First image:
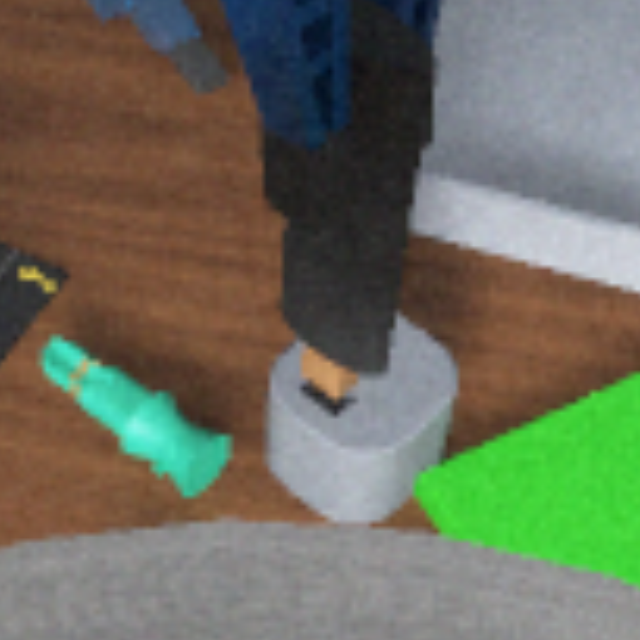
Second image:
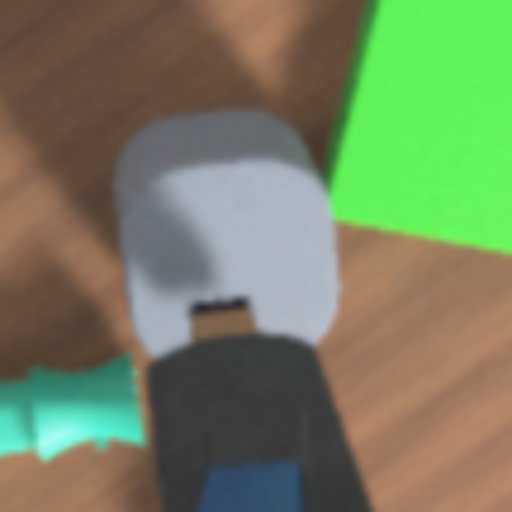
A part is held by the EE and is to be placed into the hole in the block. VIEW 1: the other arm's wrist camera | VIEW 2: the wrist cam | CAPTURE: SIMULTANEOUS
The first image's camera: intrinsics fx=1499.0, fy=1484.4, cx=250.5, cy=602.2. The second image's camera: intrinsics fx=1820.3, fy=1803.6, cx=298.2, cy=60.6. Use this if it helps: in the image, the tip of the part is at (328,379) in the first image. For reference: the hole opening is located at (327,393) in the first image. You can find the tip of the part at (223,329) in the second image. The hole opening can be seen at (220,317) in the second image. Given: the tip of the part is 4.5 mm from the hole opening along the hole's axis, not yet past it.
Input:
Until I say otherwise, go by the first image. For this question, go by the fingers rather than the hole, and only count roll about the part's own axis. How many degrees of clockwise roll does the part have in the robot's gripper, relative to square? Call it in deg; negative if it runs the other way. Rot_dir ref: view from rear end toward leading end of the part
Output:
0
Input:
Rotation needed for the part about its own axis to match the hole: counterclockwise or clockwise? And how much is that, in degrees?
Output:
0°
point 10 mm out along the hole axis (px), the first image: (330,361)
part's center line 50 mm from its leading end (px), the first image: (347,191)
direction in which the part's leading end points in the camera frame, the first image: [-0.02, 0.47, 0.88]
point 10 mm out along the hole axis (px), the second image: (226,344)
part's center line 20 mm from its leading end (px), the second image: (236,385)
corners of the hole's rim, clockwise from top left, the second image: (186,303), (250,295), (253,332), (190,340)
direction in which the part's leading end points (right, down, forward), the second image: [-0.13, -0.25, 0.96]
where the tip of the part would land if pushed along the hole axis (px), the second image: (220,317)
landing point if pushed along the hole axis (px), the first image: (327,393)
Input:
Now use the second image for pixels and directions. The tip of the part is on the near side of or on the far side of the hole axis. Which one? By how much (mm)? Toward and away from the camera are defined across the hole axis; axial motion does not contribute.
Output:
0.0 mm
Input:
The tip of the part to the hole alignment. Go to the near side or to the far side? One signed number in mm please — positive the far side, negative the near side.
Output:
0.0
